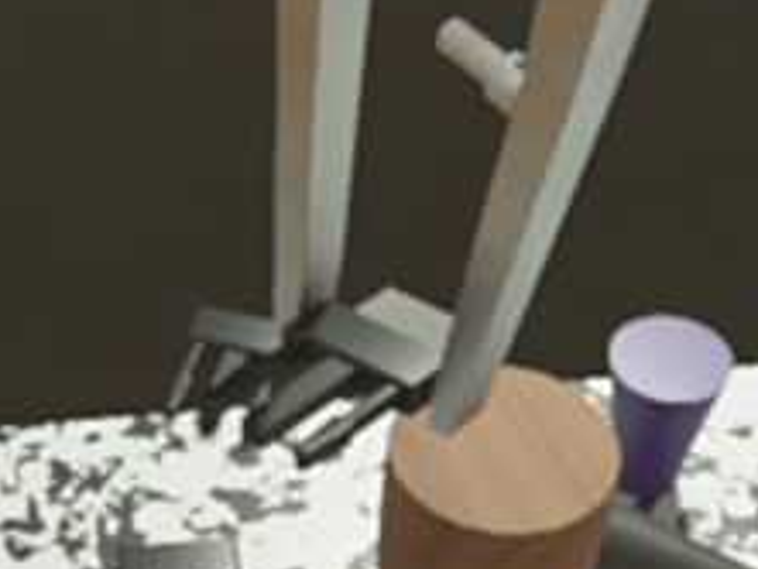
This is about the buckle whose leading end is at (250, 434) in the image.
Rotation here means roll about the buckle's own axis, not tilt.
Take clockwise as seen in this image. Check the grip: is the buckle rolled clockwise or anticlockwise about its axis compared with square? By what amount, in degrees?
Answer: Anticlockwise, 6°
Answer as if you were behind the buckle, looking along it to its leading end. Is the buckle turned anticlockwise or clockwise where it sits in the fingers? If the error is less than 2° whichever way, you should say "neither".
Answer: Clockwise
